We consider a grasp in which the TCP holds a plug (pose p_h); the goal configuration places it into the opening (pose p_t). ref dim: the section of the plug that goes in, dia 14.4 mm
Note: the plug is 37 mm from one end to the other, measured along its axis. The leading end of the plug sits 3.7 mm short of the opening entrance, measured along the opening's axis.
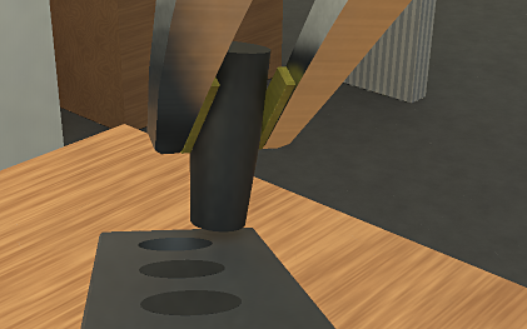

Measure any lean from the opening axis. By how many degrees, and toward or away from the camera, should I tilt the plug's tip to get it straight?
11 degrees, toward the camera.
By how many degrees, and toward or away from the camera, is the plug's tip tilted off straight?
11 degrees, away from the camera.
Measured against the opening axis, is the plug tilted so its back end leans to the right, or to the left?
Right
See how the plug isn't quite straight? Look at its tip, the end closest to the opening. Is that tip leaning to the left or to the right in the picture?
Left
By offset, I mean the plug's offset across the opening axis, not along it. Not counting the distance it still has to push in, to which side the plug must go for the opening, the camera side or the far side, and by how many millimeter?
To the camera side, 4 mm.
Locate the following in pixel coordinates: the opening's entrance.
(175, 243)
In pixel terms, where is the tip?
(217, 222)
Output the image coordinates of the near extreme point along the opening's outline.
(174, 250)
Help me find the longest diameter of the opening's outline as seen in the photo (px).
74 px
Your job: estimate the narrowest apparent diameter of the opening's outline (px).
13 px
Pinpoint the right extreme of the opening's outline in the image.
(212, 243)
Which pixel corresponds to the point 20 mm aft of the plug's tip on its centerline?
(225, 129)
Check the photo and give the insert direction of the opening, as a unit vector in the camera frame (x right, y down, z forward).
[0.01, 0.99, 0.14]
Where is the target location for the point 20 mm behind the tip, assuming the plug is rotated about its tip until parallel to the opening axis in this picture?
(216, 126)
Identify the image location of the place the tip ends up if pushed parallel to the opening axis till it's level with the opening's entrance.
(218, 239)
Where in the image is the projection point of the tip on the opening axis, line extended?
(175, 226)
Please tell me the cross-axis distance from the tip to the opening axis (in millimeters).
10 mm
